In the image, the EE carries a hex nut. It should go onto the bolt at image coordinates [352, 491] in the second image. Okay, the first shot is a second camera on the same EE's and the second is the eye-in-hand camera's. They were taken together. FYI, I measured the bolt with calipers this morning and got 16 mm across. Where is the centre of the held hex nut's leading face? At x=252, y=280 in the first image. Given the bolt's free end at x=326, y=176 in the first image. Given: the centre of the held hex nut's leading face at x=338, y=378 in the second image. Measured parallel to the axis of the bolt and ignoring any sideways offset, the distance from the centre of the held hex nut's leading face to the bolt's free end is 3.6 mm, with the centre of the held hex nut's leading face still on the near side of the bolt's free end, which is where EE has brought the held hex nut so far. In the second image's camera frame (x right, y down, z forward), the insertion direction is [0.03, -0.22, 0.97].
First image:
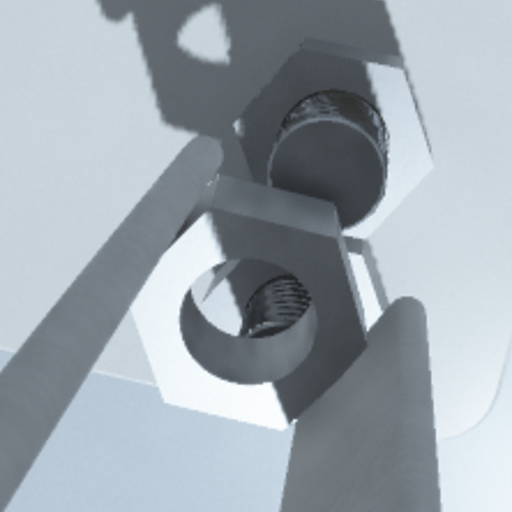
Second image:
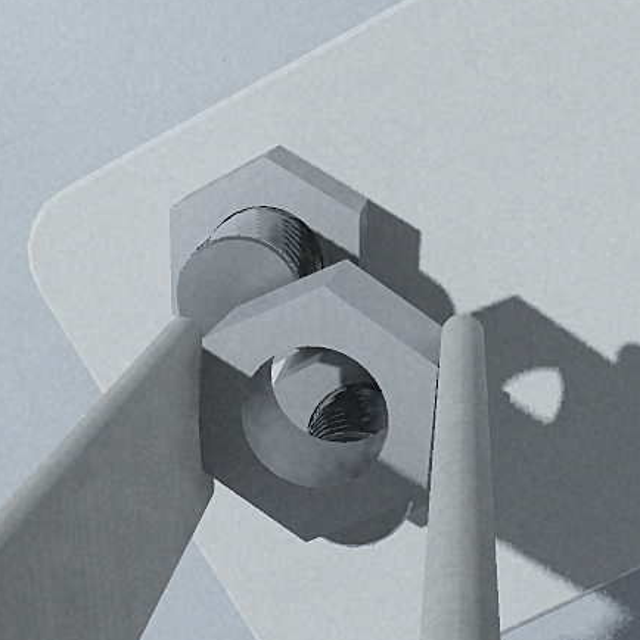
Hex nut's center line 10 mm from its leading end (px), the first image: x=249, y=311
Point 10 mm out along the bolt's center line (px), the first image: x=321, y=196
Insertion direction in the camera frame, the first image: [0.03, -0.22, 0.97]
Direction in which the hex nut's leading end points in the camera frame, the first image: [-0.05, -0.27, 0.96]
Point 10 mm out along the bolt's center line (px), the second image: x=344, y=525
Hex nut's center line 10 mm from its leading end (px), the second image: x=321, y=406
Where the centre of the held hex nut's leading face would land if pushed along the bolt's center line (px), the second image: x=341, y=369
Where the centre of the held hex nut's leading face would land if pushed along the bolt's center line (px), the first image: x=255, y=272
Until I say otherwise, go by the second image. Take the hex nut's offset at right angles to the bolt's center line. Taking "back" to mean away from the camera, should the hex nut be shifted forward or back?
back
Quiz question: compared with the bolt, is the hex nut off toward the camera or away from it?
Toward it
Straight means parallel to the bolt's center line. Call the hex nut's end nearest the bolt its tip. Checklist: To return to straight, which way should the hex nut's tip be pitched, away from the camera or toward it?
The tip should be pitched 2° away from the camera.
